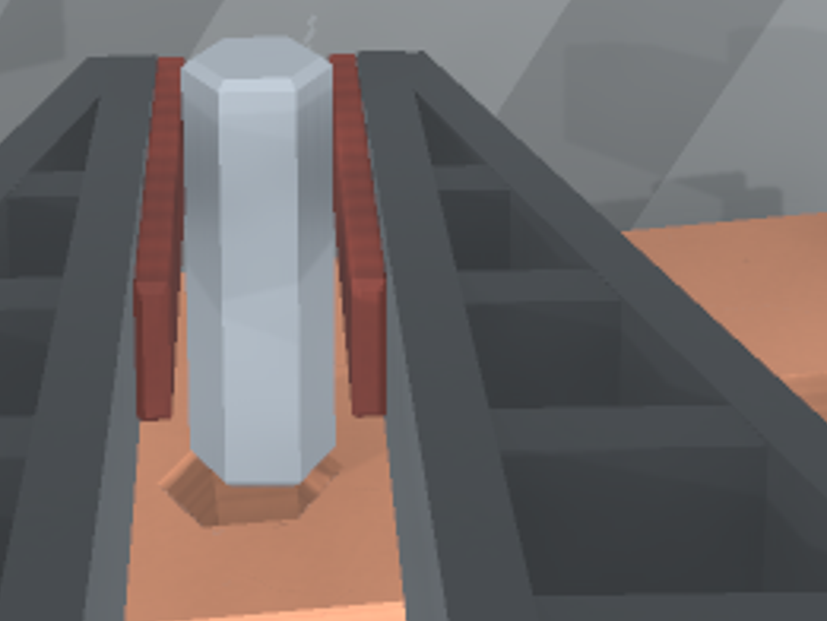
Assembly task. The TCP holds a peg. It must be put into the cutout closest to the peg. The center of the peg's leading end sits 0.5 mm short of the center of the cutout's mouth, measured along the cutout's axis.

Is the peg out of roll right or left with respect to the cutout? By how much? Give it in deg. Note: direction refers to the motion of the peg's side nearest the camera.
0°
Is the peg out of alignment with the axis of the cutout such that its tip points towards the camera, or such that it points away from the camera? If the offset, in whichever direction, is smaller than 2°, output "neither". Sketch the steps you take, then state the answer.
Tip at (262, 456)
20 mm back along its center line: (258, 164)
If it were straight, that would be at (230, 166)
The difference has a component of 0.1 px away from the camera
At about 6.87 px/mm, that's 0.1 / 6.87 = 0.0 mm
Its back end leans asin(0.0 / 20) = 0° that way
=> neither
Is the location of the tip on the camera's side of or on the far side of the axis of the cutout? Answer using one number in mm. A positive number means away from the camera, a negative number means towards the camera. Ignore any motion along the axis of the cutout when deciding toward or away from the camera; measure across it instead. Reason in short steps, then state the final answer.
Tip at (262, 456), cutout at (250, 475)
Gap along the axis ≈ 0.5 mm
Pushed straight in, it lands at (263, 462)
Its miss has a component of 10.8 px away from the camera
Scale that way ≈ 8.85 px/mm
Offset = 10.8 / 8.85 = 1.2 mm
=> 1.2
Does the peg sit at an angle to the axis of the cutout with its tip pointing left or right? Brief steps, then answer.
Tip at (262, 456)
20 mm back along its center line: (258, 164)
If it were straight, that would be at (230, 166)
The difference has a component of 27.8 px right
At about 16.25 px/mm, that's 27.8 / 16.25 = 1.7 mm
Its back end leans asin(1.7 / 20) = 5° that way, so its tip points left
=> left
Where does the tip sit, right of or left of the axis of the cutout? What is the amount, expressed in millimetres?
right, 0.9 mm
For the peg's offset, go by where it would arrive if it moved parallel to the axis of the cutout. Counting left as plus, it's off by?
-0.9 mm
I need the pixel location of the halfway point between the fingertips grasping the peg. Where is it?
(257, 109)
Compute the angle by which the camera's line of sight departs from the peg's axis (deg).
58°
